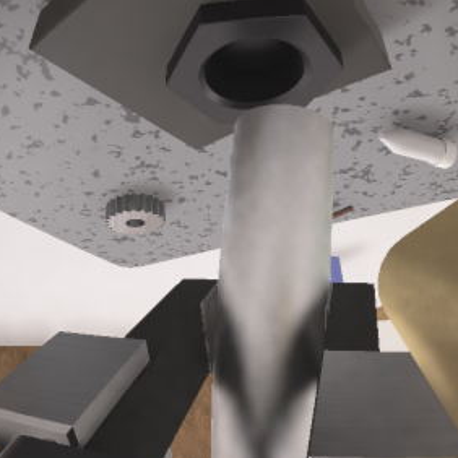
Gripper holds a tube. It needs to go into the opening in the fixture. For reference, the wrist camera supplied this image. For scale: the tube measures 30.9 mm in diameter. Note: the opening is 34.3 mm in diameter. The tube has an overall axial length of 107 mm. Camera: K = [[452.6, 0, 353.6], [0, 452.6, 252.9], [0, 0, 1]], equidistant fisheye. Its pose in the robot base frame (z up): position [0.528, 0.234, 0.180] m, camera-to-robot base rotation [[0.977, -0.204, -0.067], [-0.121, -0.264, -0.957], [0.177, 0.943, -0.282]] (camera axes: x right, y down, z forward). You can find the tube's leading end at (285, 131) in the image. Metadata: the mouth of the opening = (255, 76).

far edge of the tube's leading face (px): (287, 152)
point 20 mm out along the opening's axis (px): (259, 124)
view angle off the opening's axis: 50°
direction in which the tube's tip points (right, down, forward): [0.02, -0.97, 0.23]
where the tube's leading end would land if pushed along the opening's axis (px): (277, 70)
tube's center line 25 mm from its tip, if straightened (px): (295, 204)
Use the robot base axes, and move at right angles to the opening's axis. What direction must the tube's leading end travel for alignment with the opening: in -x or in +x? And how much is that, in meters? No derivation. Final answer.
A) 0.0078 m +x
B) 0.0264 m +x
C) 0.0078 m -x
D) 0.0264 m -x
C
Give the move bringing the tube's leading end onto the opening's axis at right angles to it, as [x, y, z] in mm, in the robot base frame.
[-7.8, 0.0, 0.0]
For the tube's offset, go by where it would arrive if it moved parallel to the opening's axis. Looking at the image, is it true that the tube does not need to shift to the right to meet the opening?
Yes
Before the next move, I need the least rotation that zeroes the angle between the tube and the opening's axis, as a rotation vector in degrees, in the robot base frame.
[-2, 12, 0]
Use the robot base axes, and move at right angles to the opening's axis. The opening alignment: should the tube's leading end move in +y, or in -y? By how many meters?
0.0000 m
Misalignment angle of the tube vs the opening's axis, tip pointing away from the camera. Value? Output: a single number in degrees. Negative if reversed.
-4
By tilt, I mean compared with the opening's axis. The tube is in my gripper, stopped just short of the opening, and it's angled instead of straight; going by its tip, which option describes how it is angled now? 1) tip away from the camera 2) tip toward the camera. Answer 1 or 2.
2
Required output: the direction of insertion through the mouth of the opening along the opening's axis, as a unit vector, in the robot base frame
[0.00, 0.00, -1.00]
